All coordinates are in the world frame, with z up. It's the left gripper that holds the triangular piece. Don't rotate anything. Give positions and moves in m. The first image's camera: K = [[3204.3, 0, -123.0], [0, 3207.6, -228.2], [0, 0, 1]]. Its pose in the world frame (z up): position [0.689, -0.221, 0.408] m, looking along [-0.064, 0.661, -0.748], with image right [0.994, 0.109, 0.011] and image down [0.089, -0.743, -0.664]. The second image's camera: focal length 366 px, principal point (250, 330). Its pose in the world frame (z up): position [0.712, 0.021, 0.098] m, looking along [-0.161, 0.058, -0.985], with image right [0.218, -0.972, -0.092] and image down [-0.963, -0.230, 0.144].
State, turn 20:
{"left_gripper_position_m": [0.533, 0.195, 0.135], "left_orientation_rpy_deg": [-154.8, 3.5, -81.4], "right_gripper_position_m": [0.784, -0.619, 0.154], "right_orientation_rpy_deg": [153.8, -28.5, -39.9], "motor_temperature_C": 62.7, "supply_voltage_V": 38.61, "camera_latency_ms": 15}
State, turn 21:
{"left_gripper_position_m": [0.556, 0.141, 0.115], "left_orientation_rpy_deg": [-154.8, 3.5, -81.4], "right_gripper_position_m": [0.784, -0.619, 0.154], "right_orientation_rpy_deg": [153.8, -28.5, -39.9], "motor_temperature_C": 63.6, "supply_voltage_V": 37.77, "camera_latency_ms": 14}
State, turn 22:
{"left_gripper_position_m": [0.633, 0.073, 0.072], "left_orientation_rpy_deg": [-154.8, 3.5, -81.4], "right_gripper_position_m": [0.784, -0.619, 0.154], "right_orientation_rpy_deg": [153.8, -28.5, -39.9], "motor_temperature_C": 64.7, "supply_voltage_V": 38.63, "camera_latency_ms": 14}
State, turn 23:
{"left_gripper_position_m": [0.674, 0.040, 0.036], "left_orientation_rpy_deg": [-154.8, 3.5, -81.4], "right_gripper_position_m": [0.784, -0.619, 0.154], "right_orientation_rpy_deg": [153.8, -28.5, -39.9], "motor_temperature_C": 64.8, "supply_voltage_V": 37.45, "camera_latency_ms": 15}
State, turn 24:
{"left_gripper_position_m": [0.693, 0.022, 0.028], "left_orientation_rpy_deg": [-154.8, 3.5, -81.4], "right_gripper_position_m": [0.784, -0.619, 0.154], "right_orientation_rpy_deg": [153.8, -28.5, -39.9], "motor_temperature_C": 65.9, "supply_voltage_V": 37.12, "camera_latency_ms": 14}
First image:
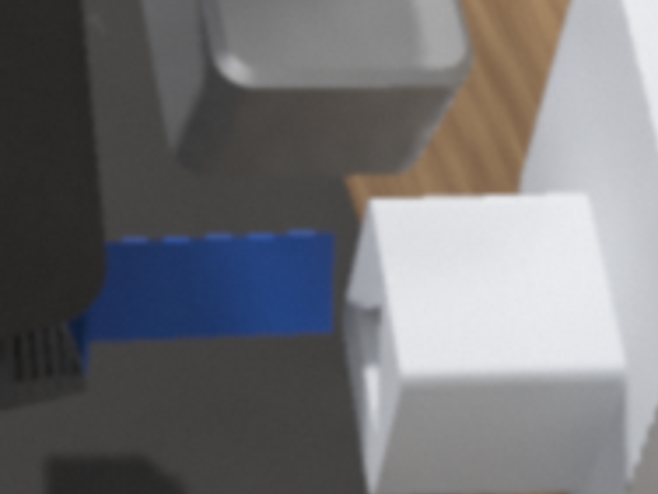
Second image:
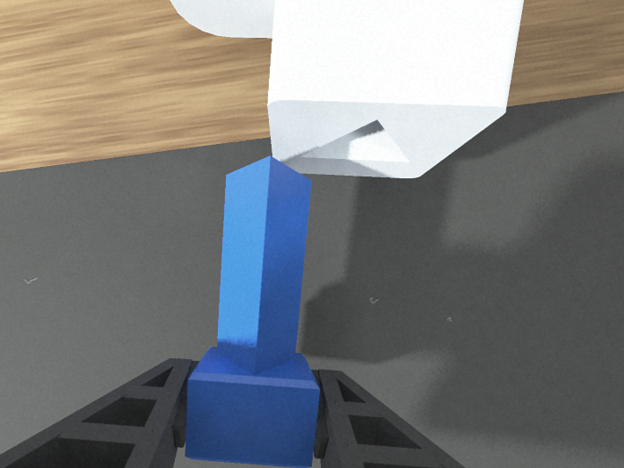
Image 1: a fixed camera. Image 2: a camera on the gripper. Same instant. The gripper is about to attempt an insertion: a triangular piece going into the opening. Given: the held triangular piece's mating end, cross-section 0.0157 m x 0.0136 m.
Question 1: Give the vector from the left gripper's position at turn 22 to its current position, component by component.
[0.060, -0.051, -0.044]
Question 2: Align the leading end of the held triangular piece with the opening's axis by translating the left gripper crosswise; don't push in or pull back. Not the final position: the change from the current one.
[0.002, -0.014, 0.002]
